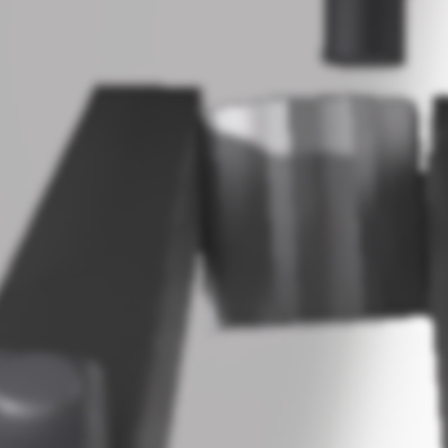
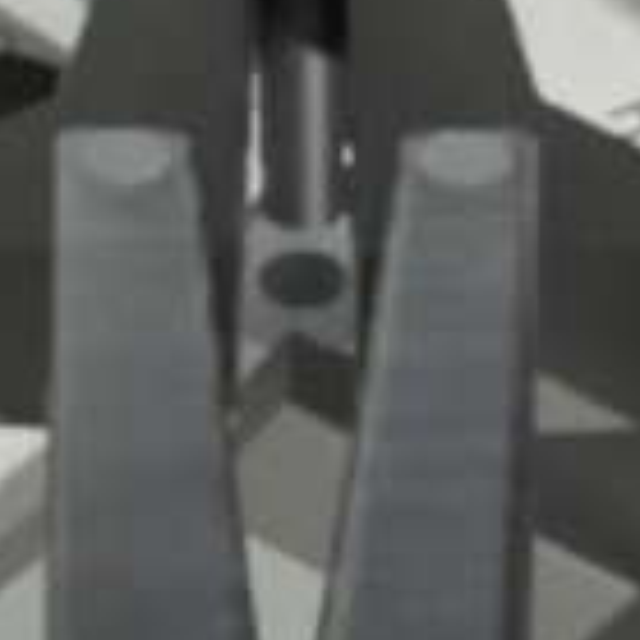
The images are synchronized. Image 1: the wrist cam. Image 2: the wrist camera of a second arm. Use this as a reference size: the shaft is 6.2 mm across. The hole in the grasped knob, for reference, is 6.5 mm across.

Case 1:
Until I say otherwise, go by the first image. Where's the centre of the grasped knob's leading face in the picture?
[308, 111]
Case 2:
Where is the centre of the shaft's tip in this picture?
[364, 63]
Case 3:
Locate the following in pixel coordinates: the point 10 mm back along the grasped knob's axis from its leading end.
[316, 250]
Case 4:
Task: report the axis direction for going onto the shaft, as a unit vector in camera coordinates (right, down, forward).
[0.03, -0.98, 0.19]
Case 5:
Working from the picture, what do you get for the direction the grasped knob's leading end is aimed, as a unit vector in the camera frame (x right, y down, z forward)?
[-0.06, -0.98, 0.18]
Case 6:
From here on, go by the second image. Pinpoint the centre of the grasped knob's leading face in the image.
[303, 279]
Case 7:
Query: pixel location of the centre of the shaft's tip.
[302, 207]
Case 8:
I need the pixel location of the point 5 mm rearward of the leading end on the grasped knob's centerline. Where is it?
[303, 329]
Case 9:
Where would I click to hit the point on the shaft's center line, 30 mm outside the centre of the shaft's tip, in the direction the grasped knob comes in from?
[304, 503]
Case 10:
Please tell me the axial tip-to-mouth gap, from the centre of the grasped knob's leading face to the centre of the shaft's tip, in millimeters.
3.7
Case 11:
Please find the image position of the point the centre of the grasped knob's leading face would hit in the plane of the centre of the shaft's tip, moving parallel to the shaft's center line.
[303, 237]
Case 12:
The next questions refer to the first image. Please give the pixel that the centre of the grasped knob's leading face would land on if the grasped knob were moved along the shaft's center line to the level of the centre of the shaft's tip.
[309, 61]
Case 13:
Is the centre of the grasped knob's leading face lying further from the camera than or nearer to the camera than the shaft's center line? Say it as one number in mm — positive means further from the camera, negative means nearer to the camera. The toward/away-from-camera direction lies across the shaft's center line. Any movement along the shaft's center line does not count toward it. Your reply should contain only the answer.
-0.1
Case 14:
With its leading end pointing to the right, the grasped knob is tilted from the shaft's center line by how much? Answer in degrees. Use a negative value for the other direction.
-5
